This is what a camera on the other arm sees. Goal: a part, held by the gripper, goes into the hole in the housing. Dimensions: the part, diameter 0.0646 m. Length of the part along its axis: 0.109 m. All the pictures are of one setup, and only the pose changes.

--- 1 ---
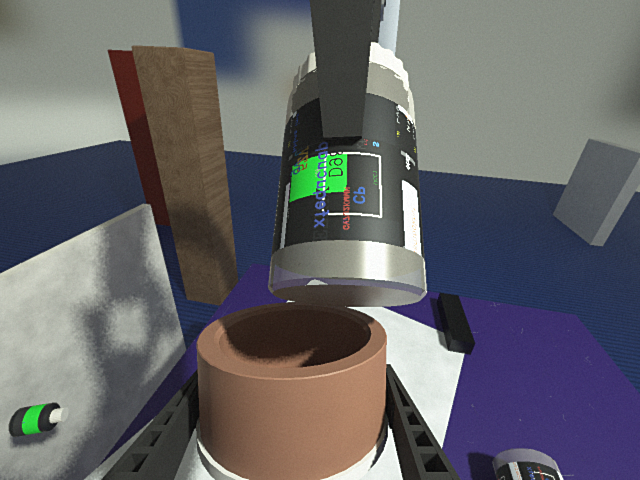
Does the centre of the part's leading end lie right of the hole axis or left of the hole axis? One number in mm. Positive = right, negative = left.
22.5
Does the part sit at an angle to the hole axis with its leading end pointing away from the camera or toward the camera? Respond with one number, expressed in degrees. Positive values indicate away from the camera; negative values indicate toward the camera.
-24
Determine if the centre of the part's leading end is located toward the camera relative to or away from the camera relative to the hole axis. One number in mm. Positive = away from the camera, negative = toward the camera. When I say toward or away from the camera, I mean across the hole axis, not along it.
-12.1
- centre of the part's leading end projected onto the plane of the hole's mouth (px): (345, 339)
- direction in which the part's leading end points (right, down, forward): [-0.05, 0.95, -0.32]
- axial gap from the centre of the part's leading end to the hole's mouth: 17.8 mm

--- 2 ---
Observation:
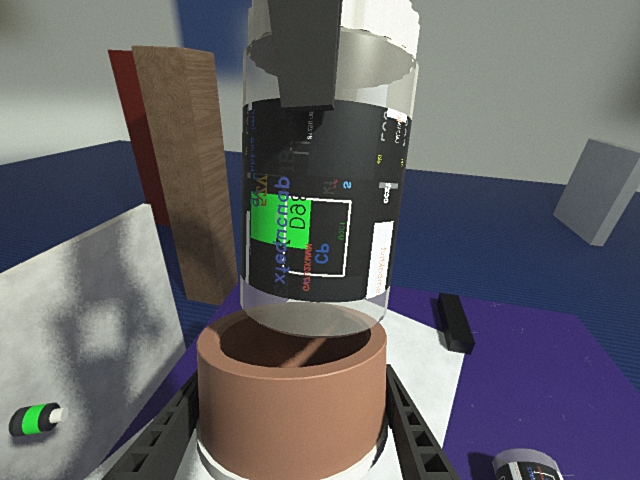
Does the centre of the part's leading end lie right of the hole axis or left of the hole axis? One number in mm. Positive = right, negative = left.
9.0
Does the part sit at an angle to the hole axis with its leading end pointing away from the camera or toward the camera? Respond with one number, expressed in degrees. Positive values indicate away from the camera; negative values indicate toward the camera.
8
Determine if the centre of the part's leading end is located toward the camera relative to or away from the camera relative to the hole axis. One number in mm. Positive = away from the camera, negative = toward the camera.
-2.8
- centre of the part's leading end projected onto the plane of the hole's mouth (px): (314, 330)
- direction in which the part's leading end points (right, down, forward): [-0.07, 0.97, 0.22]
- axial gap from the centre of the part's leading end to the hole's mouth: 13.4 mm

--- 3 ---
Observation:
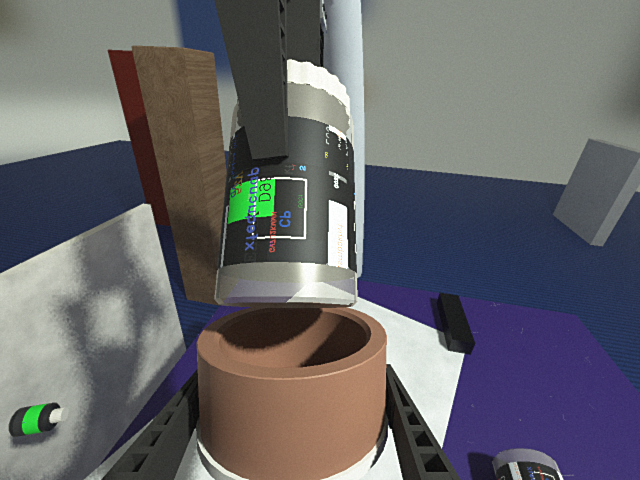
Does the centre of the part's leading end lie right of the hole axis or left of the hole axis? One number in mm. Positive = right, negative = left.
-3.1
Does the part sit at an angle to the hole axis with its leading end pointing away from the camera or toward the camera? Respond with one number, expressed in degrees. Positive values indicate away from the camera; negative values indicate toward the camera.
-20
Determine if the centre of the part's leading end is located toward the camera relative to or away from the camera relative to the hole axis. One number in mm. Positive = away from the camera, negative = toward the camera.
1.0
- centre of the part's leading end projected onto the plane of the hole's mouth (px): (287, 327)
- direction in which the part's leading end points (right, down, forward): [-0.01, 0.97, -0.25]
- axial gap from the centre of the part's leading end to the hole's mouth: 10.5 mm

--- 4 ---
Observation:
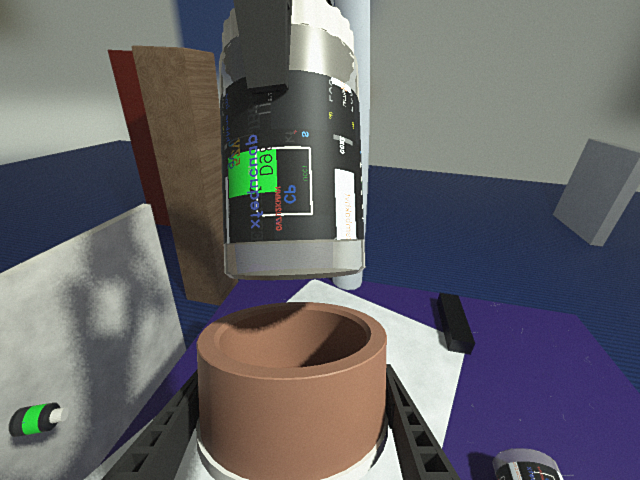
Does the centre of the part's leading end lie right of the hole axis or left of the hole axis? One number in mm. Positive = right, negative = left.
1.1
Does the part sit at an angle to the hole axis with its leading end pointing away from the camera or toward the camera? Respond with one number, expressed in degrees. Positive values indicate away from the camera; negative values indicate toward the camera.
-7
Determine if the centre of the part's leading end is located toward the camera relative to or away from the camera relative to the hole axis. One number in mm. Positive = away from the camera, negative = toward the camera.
4.5
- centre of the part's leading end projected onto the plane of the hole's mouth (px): (296, 324)
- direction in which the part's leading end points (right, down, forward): [0.03, 1.00, -0.02]
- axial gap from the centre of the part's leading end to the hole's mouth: 25.3 mm

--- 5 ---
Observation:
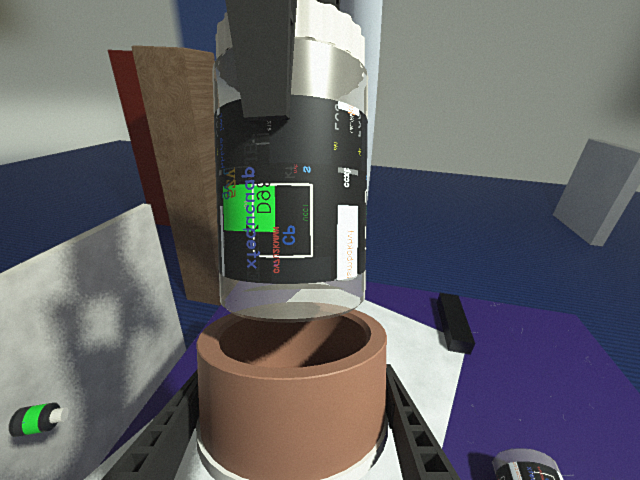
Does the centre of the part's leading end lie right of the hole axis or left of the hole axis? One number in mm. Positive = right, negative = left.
0.0
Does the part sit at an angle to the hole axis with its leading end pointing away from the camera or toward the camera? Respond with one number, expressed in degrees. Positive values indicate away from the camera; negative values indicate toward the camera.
0
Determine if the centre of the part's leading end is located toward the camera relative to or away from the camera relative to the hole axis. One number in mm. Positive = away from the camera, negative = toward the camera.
0.0
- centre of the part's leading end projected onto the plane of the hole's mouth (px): (294, 328)
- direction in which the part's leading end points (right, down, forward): [0.00, 1.00, 0.09]
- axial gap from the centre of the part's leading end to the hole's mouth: 14.3 mm

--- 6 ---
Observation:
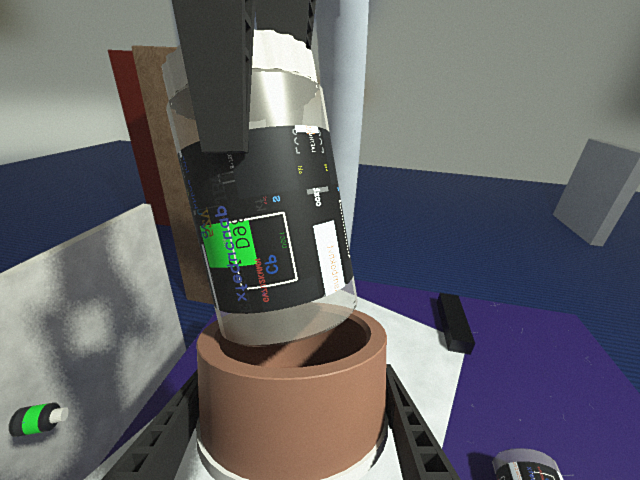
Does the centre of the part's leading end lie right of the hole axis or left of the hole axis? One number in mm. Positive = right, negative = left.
-1.5
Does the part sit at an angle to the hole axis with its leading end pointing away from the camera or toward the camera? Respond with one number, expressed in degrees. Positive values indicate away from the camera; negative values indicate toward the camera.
2
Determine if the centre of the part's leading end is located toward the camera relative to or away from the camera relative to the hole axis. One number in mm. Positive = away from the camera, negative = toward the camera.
4.4
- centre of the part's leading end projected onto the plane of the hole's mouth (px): (291, 325)
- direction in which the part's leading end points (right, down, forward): [0.18, 0.97, 0.15]
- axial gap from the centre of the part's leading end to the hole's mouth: 5.7 mm

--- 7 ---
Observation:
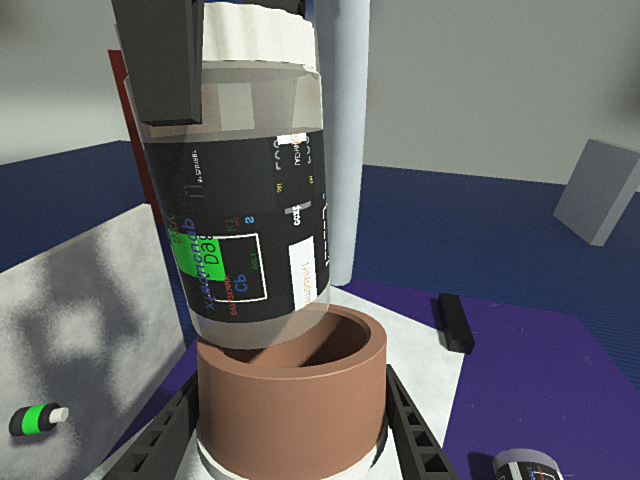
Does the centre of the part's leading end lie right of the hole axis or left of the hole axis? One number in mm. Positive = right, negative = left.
-14.0
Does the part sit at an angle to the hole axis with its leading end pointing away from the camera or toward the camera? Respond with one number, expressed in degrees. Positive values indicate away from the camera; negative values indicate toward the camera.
18
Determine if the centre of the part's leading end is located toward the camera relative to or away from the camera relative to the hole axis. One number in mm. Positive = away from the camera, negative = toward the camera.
9.0
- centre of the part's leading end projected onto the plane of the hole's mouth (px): (264, 323)
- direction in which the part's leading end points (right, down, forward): [0.05, 0.91, 0.41]
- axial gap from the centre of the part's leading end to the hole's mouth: 10.0 mm

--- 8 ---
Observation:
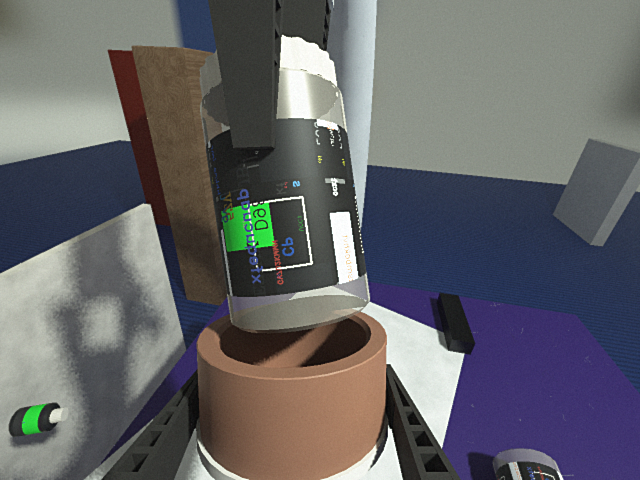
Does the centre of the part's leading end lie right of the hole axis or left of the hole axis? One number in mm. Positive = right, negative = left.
3.7
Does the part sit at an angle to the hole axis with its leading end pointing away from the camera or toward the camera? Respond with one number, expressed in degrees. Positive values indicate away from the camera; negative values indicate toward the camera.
-5
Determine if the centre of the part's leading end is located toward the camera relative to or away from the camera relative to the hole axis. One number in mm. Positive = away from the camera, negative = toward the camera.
2.9
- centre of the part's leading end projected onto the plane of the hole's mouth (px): (302, 325)
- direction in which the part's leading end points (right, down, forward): [0.14, 0.99, 0.02]
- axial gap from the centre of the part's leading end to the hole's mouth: 7.6 mm
